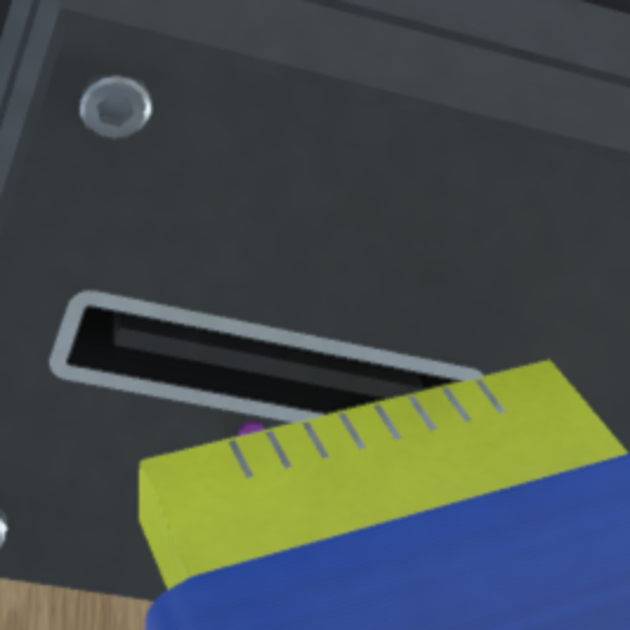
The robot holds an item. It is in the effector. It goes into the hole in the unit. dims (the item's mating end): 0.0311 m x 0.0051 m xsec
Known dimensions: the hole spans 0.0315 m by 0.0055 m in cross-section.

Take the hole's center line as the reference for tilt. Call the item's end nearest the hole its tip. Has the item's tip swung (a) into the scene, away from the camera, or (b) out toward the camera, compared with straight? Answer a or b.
b

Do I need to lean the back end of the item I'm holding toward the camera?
Yes.

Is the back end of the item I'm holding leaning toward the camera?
No.

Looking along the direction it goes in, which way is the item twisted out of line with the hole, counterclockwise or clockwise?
It's twisted 17° counterclockwise out of line.

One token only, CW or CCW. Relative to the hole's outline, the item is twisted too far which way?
CCW

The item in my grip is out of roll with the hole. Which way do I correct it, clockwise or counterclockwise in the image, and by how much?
Clockwise, by 17°.

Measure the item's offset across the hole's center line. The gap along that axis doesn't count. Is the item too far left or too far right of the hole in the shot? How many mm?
Right, 4.6 mm

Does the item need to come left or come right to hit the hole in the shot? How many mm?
Left, 4.6 mm

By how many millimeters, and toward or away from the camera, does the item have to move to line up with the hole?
1.9 mm away from the camera.

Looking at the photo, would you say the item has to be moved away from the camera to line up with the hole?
Yes

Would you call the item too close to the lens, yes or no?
Yes

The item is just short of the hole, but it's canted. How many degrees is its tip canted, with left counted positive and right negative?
+13°

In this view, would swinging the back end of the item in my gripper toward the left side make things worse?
No

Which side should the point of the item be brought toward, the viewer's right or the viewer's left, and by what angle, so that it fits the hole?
The viewer's right, 13°
